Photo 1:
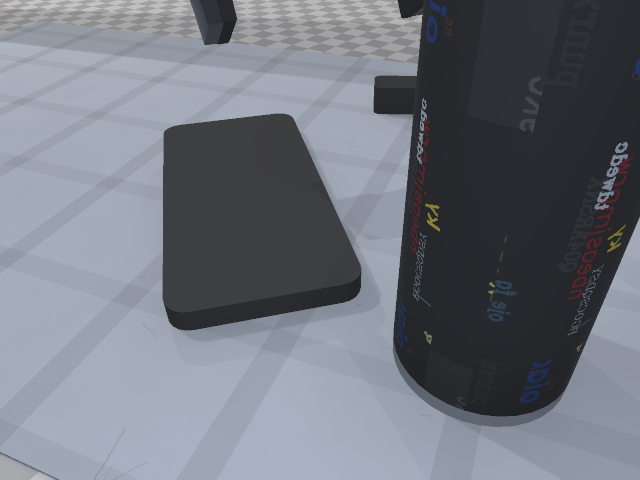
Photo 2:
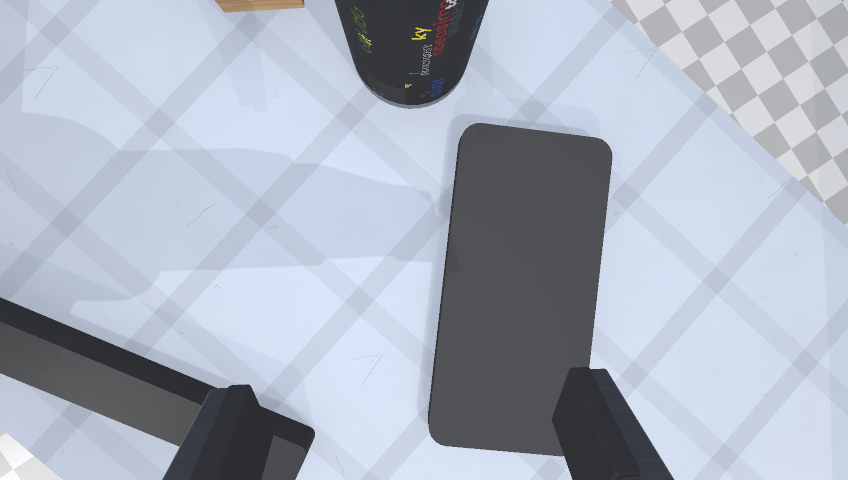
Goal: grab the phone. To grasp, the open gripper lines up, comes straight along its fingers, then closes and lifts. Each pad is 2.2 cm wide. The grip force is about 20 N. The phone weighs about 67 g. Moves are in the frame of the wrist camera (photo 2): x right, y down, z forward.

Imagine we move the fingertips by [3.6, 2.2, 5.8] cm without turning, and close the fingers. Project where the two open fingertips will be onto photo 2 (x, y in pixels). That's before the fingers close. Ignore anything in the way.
[404, 399] and [591, 389]

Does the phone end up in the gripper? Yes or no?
Yes
